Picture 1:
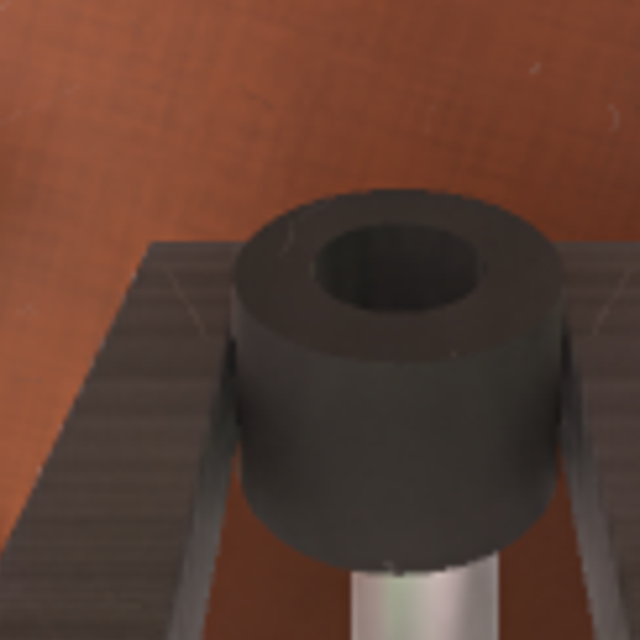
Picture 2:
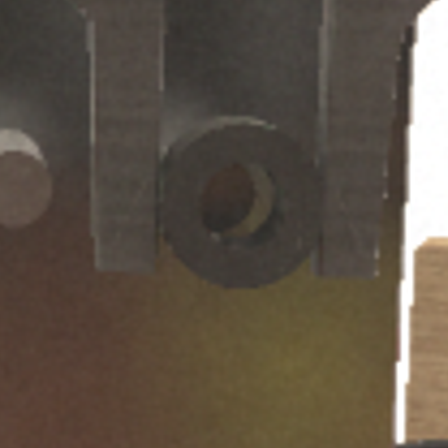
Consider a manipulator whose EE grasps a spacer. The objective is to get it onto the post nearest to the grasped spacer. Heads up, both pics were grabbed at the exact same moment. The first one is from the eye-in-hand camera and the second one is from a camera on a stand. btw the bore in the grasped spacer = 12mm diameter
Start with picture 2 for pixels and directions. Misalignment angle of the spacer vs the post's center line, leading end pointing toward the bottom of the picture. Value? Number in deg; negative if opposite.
0
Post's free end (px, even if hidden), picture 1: (425, 475)
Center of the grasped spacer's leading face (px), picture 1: (398, 459)
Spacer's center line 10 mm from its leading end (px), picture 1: (398, 335)
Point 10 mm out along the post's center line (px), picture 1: (426, 351)
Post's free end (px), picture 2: (217, 194)
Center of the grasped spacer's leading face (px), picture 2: (231, 196)
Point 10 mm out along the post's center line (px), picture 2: (224, 200)
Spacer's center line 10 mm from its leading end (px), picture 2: (239, 202)
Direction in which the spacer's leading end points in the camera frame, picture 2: [-0.04, -0.18, 0.98]
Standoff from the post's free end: 1 mm
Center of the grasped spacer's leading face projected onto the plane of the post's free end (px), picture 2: (231, 195)
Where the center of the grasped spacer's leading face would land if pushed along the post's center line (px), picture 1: (398, 474)
